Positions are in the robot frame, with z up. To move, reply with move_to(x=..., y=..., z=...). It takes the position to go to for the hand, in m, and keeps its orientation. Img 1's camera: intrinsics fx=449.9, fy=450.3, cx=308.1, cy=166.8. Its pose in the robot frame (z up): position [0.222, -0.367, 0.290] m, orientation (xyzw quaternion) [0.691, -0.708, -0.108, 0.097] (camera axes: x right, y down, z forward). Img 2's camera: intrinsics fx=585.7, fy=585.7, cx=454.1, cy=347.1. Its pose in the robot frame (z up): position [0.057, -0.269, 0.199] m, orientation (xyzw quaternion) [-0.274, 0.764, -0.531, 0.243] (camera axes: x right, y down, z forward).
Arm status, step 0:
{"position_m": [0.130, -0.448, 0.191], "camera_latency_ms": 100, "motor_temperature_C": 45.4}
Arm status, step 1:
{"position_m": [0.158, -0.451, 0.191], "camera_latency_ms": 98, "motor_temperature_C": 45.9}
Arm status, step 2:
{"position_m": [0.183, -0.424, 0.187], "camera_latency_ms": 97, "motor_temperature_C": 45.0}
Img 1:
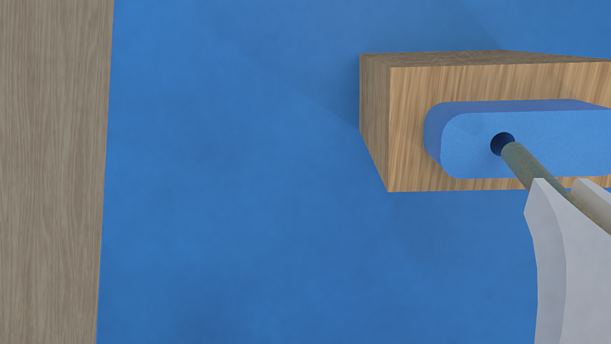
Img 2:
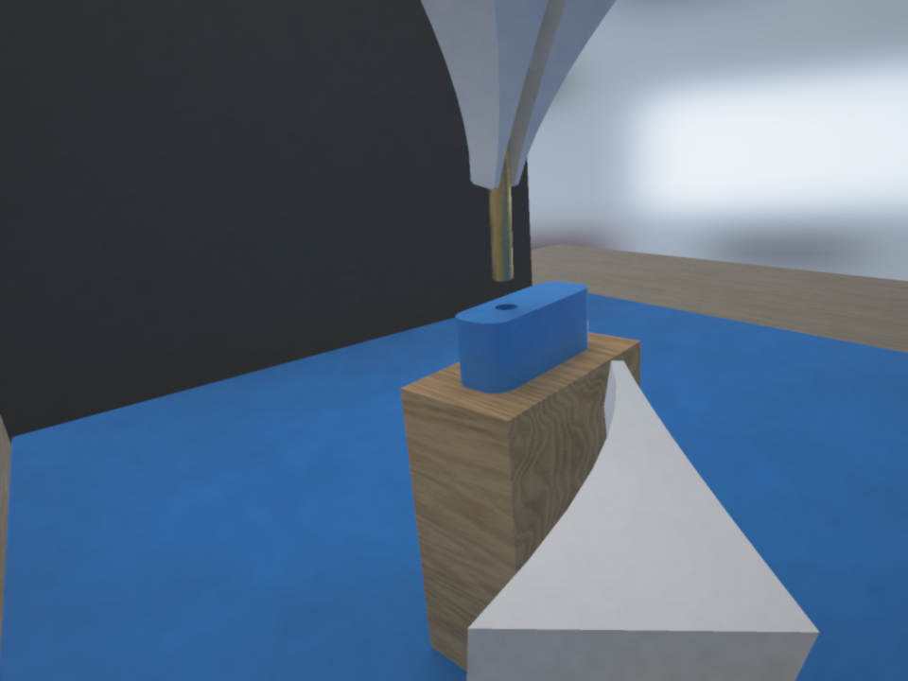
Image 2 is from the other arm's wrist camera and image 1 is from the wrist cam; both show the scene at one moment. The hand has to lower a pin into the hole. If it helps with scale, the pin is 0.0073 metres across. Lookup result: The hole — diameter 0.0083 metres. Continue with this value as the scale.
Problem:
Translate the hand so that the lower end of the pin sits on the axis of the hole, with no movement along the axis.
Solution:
move_to(x=0.183, y=-0.425, z=0.187)
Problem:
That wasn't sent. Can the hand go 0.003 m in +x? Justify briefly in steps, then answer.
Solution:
Now at [0.183, -0.424, 0.187]
Move by [0.003, 0.000, 0.000]
x: 0.183 + 0.003 = 0.186
y: -0.424 + 0.000 = -0.424
z: 0.187 + 0.000 = 0.187
Answer: move_to(x=0.186, y=-0.424, z=0.187)
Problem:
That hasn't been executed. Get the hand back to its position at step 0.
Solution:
move_to(x=0.130, y=-0.448, z=0.191)
